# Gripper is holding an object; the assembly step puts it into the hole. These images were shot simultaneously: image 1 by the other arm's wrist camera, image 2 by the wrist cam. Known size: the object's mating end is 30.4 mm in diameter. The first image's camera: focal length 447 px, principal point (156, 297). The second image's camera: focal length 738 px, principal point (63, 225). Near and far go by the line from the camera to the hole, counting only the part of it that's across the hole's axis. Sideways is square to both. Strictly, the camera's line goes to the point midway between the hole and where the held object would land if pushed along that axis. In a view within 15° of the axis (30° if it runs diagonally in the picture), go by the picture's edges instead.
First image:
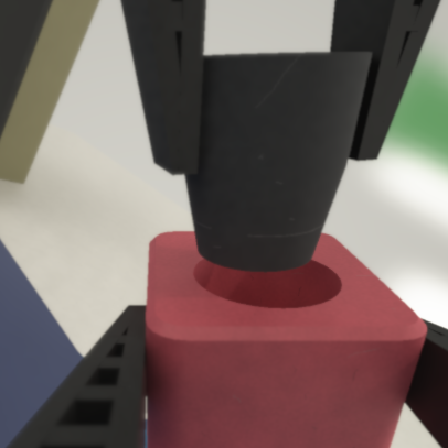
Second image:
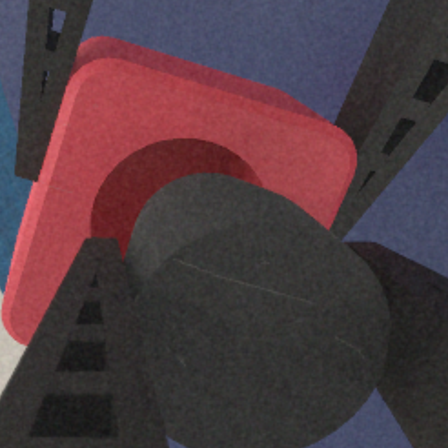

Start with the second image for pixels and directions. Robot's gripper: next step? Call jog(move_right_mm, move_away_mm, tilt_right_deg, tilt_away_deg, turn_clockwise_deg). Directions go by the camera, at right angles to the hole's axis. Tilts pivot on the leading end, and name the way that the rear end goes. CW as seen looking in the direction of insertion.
jog(-2.7, -1.7, -1, 0, 0)
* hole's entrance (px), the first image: (265, 274)
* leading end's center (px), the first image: (253, 249)
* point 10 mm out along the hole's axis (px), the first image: (270, 230)
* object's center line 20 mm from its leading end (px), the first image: (262, 150)
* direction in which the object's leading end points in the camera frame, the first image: [0.02, 0.89, 0.45]
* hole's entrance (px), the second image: (179, 226)
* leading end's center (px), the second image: (203, 241)
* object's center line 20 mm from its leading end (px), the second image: (228, 292)
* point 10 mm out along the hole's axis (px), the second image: (187, 247)
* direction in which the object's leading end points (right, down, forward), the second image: [0.00, -0.34, 0.94]
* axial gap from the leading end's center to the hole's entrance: 6.0 mm
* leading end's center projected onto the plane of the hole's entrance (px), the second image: (197, 228)
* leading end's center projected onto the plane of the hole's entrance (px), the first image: (251, 275)

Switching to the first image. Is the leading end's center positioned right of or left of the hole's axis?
left
